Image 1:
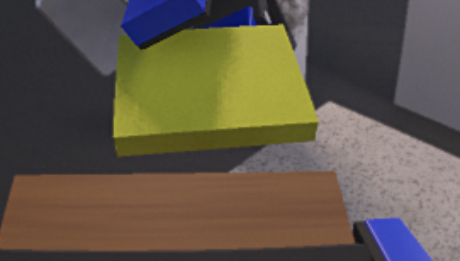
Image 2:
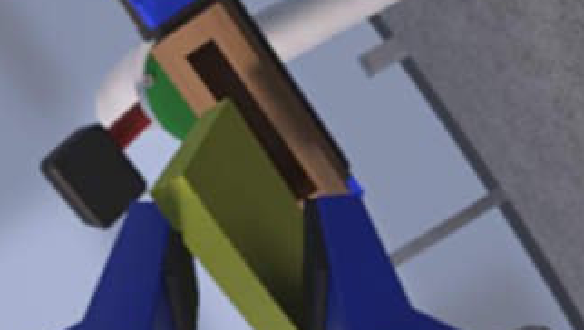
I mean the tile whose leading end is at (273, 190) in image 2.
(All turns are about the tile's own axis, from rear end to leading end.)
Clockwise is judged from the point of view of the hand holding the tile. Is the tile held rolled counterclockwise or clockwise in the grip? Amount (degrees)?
30.3° counterclockwise
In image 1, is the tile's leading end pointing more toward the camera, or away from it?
Toward
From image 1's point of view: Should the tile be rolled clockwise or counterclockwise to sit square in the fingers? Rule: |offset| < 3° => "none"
Counterclockwise
